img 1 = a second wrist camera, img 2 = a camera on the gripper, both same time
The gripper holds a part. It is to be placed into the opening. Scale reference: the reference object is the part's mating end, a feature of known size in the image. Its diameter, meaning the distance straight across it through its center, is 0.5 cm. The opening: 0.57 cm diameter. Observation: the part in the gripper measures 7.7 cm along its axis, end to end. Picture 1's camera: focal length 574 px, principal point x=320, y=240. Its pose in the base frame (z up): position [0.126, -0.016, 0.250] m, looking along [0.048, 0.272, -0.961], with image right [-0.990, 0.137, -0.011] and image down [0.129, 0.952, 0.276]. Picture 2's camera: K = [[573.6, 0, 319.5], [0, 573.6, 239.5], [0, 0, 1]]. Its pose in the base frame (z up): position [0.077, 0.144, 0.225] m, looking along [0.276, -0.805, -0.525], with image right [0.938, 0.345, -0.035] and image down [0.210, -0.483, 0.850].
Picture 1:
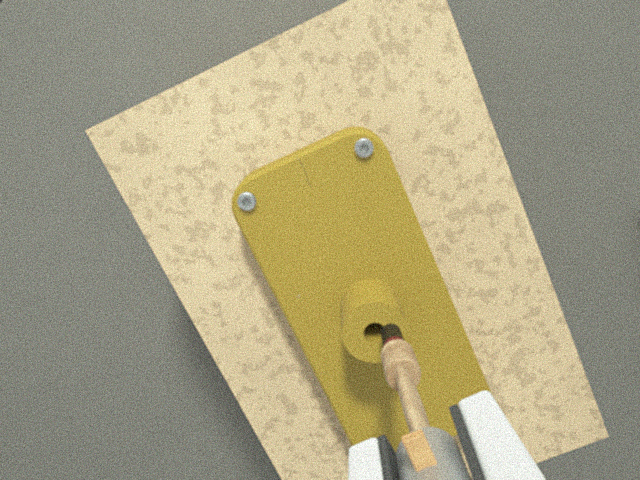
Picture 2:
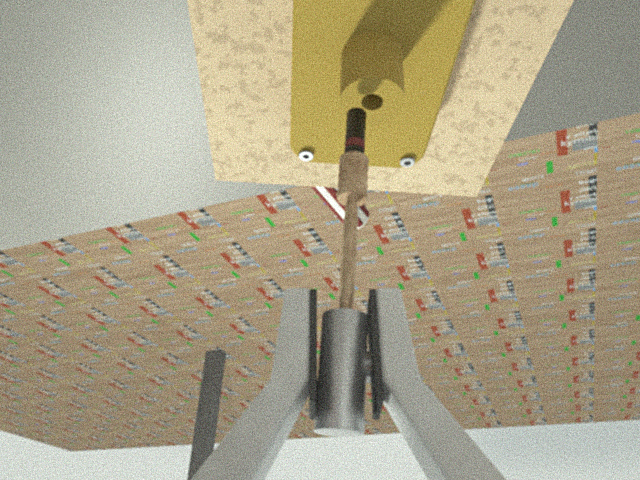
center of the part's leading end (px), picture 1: x=390, y=332
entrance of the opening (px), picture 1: x=374, y=332
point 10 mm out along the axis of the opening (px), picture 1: x=378, y=351
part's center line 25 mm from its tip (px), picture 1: x=403, y=376
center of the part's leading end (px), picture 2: x=356, y=113
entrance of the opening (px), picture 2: x=372, y=102
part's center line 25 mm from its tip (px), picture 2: x=351, y=198
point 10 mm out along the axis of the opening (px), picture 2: x=372, y=131
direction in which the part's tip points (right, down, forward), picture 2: [0.07, -0.89, 0.45]
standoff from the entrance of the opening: 3.9 mm
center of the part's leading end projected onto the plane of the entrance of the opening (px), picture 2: x=356, y=102
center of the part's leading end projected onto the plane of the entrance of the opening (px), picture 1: x=388, y=325
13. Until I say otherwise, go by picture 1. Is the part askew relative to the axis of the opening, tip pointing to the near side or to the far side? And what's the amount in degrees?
5° to the far side
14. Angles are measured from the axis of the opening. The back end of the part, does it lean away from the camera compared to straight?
No
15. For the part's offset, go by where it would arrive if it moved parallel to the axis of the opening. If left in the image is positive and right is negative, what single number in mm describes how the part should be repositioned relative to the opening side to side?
+3.8 mm
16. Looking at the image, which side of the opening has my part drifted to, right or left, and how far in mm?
Right, 3.8 mm
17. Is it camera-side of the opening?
Yes.
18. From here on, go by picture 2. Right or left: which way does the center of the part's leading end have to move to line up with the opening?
right
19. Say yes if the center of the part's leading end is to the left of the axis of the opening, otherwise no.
yes
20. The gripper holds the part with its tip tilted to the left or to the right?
The tip is tilted to the right.
